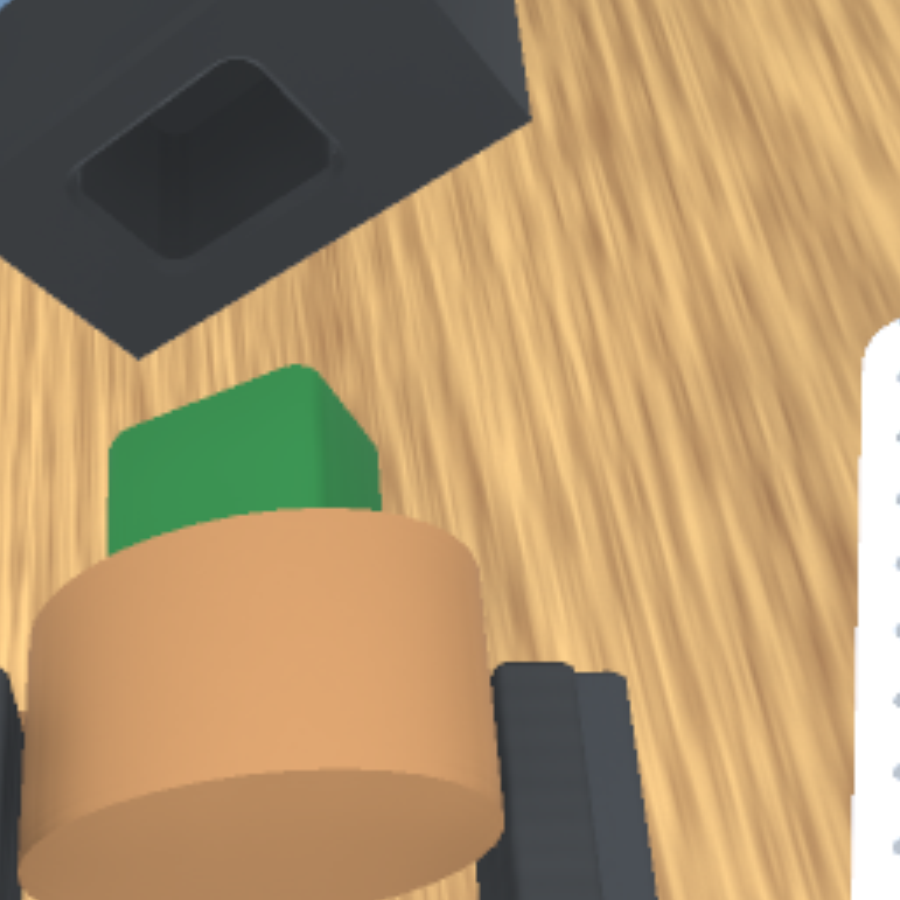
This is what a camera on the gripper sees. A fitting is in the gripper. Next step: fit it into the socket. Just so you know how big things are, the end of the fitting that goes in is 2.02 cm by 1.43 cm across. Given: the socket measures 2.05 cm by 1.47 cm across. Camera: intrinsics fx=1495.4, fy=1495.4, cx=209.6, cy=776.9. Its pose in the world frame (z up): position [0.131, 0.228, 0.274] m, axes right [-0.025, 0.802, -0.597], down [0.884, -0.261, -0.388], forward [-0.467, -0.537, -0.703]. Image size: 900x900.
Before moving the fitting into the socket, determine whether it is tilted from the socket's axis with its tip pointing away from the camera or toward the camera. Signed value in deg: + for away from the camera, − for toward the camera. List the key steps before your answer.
If it were straight, the fitting would be seen about 52° from end-on
It's seen about 52° from end-on
Its rear end leans 52 - 52 = 0°
Final answer: 0
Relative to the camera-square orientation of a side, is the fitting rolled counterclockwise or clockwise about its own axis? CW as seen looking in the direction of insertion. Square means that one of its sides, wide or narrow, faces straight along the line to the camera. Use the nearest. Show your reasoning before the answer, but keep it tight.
Across its tip, its midline runs from (149, 478) to (344, 405)
Square to the camera, that would run from (131, 446) to (355, 440)
So it's rolled about 29° counterclockwise
Final answer: Counterclockwise
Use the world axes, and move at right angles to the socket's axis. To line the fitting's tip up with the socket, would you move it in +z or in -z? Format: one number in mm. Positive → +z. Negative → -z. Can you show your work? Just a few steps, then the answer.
Move right ≈ -3.0 mm, along [-0.03, 0.81, -0.58]
Move away from the camera ≈ -5.7 mm, along [-0.05, -0.58, -0.81]
z: -3.0 × -0.58 + -5.7 × -0.81 = 6.4 mm
Final answer: 6.4
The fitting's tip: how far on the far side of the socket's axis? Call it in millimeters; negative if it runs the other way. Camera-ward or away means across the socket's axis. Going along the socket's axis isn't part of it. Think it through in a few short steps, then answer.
Tip at (243, 443), socket at (204, 174)
Gap along the axis ≈ 25.2 mm
Pushed straight in, it lands at (238, 223)
Its miss has a component of 48.9 px away from the camera
Scale that way ≈ 8.5 px/mm
Offset = 48.9 / 8.5 = 5.8 mm
Final answer: 5.8
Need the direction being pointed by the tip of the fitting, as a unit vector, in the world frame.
[-1.00, 0.00, 0.05]
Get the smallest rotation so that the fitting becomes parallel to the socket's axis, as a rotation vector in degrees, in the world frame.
[0, 0, 0]
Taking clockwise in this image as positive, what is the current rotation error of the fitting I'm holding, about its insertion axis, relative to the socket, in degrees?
+10°
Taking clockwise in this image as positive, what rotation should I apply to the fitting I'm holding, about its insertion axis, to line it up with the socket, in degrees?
-10°
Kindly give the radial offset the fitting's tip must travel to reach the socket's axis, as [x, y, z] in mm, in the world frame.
[0.4, 0.9, 6.4]
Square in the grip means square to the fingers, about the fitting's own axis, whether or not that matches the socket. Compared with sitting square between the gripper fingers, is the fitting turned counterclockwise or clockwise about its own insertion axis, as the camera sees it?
Counterclockwise
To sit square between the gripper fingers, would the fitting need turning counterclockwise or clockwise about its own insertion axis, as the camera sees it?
Clockwise
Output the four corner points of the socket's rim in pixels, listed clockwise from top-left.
(64, 185), (240, 56), (345, 164), (173, 275)
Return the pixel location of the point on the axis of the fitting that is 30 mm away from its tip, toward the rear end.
(249, 757)
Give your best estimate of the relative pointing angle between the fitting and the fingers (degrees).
0°
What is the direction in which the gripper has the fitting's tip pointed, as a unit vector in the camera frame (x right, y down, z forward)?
[-0.01, -0.90, 0.43]
